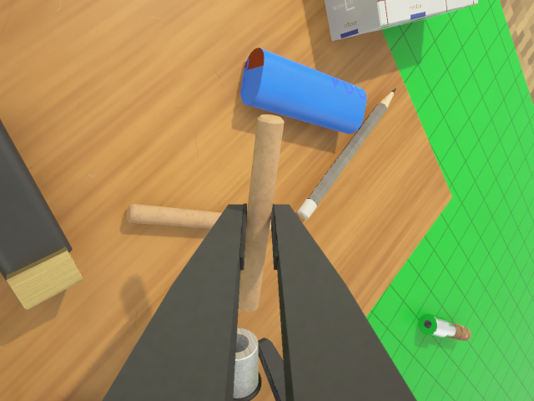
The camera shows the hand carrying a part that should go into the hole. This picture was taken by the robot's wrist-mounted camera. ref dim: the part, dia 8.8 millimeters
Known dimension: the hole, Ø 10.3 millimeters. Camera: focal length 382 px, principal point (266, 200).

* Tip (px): (247, 306)
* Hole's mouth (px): (236, 342)
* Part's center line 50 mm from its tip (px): (261, 195)
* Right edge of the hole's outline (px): (248, 342)
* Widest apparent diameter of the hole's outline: 24 px
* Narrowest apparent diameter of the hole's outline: 18 px
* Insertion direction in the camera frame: [-0.01, 0.90, 0.43]
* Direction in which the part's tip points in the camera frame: [-0.12, 0.90, 0.42]
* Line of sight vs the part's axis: 49 deg
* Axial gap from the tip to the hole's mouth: 19.2 mm
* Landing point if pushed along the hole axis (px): (248, 341)

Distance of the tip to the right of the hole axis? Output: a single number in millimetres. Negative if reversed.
4.9

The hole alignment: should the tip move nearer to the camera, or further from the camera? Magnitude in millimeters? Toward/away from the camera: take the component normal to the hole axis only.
Nearer, 0.6 mm

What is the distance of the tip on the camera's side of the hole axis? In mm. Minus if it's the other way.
-0.6
